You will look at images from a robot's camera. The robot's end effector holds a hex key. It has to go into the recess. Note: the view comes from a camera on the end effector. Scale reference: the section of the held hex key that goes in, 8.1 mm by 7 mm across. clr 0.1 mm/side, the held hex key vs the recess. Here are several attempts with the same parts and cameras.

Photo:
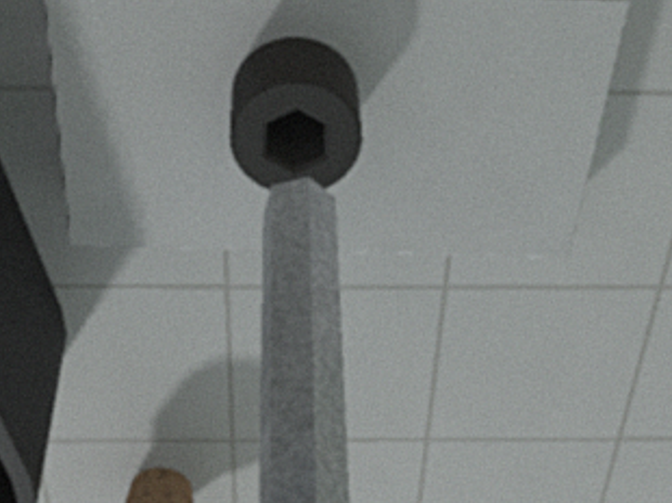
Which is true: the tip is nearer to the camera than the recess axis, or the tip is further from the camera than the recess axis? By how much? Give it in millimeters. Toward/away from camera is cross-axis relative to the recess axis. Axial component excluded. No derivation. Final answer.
5.0 mm nearer

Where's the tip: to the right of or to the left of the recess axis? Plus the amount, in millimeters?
0.1 mm right

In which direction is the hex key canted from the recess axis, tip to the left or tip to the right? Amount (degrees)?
0.5 degrees right

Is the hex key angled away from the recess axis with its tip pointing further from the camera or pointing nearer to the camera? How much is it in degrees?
3.8 degrees nearer

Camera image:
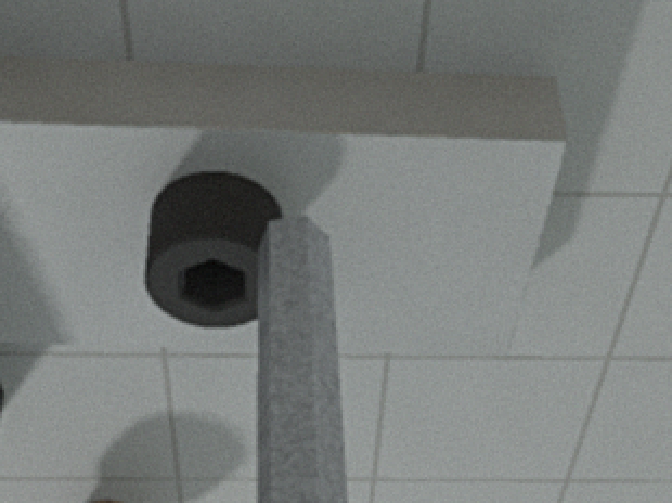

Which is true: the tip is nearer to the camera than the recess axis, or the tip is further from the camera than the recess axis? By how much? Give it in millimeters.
10.1 mm nearer

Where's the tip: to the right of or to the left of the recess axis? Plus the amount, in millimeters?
9.0 mm right

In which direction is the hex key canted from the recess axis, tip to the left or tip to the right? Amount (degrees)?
0.4 degrees left

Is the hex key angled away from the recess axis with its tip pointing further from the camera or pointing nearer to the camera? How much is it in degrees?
10.9 degrees further

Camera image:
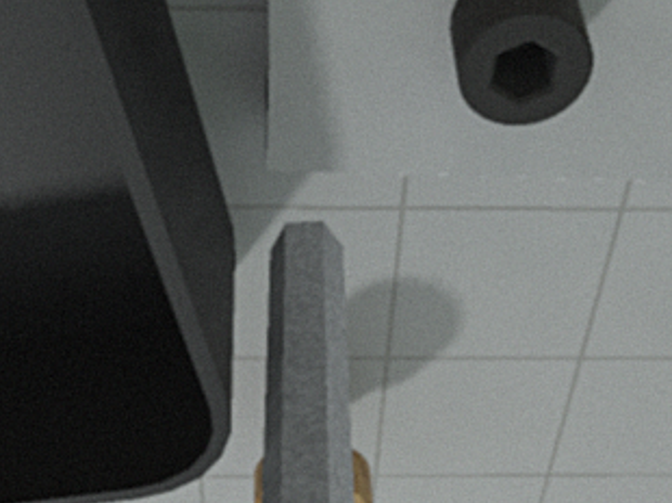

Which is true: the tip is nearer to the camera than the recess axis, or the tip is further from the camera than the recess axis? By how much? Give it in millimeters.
1.4 mm further

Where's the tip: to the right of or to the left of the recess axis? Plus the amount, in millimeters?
27.0 mm left

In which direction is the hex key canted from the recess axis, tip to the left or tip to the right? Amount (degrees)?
0.5 degrees left

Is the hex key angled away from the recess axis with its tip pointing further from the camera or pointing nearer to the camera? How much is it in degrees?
8.0 degrees further

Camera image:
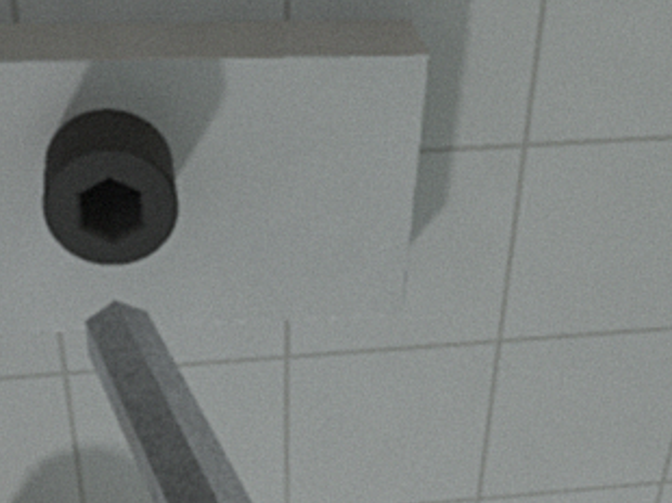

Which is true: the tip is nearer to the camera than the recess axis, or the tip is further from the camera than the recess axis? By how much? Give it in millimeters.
4.9 mm further

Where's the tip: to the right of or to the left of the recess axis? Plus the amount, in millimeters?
0.0 mm

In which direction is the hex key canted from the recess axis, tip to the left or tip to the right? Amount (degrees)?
11.3 degrees left

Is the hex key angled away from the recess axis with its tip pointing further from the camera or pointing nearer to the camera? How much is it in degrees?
7.5 degrees further

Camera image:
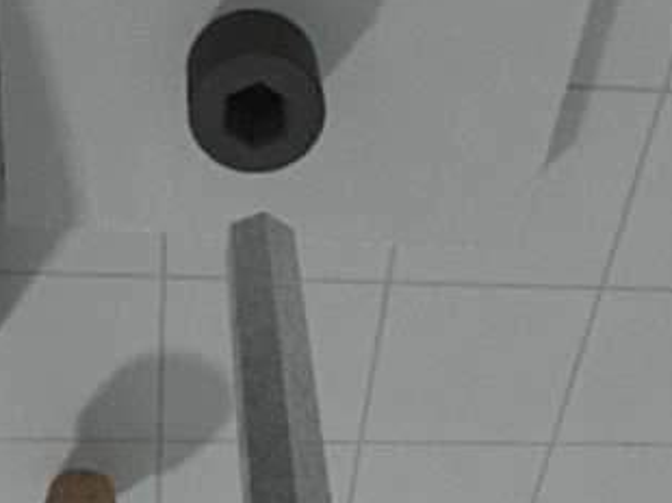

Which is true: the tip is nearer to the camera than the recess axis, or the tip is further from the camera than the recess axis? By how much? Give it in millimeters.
5.1 mm further

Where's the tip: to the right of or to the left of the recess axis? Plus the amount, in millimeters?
1.3 mm left

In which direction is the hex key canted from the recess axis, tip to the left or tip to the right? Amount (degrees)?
0.0 degrees

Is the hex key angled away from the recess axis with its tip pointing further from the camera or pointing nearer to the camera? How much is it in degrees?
0.0 degrees
